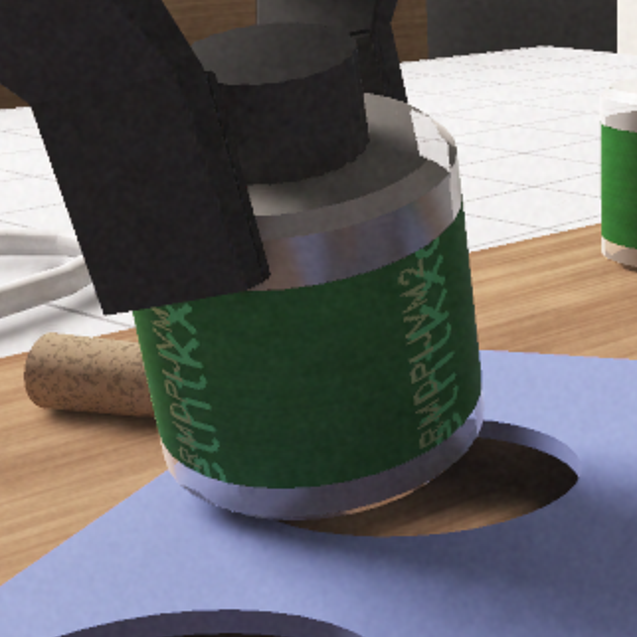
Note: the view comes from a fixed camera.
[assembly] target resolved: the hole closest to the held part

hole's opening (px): [412, 471]
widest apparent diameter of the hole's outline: 342 px
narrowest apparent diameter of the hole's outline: 118 px
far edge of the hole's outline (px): [407, 417]
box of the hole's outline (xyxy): [238, 417, 579, 536]
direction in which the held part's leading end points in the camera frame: [0.01, 0.87, 0.48]
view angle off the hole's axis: 70°
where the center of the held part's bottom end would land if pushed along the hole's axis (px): [330, 475]
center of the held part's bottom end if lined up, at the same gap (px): [411, 432]
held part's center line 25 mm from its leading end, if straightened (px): [320, 248]
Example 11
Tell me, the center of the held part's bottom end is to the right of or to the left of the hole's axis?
left
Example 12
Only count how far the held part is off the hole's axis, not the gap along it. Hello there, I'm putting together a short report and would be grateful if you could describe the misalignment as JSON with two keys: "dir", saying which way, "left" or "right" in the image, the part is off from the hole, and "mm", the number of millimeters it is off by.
{"dir": "left", "mm": 11}
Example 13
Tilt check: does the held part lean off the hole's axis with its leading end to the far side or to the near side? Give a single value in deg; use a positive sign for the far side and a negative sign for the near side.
+14
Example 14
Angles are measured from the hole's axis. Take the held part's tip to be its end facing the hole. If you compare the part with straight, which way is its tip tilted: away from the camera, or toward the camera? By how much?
Away from the camera, 14 degrees
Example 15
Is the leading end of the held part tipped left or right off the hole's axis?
right
